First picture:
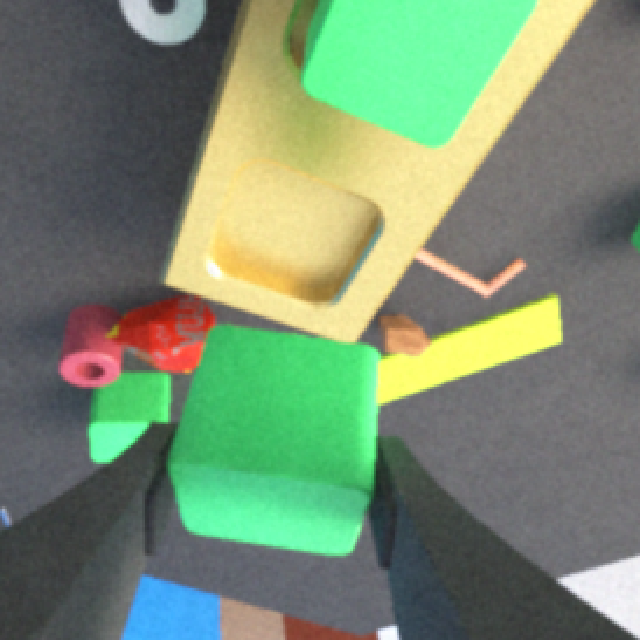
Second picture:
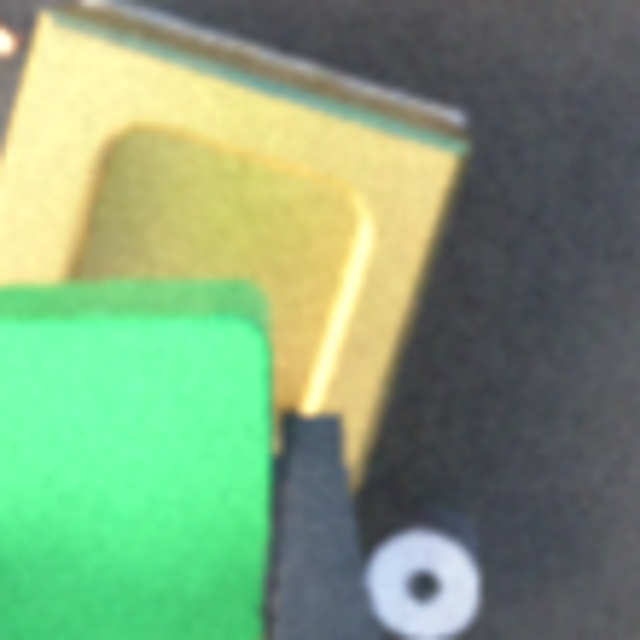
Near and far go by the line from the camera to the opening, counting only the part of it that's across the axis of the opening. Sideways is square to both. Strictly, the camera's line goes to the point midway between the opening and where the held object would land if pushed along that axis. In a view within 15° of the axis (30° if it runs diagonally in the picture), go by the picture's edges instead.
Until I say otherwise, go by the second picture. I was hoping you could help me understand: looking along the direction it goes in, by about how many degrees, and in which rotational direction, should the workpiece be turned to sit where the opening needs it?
18.0° clockwise
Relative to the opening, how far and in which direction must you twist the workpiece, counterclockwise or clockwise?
Twist it 18.0° clockwise.
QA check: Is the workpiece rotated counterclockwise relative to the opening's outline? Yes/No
Yes
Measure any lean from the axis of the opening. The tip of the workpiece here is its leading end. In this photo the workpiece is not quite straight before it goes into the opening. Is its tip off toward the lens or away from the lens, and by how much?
Away from the lens, 6.9°
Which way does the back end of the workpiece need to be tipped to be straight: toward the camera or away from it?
The back end needs to be tipped away from the camera.
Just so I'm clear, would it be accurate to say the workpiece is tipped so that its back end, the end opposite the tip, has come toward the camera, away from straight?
Yes
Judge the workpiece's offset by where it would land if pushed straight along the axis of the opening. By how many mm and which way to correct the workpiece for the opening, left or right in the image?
1.1 mm right
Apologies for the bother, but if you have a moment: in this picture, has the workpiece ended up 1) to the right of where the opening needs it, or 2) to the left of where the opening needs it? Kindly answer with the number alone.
2
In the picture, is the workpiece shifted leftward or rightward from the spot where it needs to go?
It's shifted leftward.
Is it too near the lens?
No
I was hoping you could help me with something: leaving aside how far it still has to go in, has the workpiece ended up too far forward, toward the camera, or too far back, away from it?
back
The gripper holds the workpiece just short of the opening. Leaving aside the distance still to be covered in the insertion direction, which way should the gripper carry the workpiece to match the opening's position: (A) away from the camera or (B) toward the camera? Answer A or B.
B
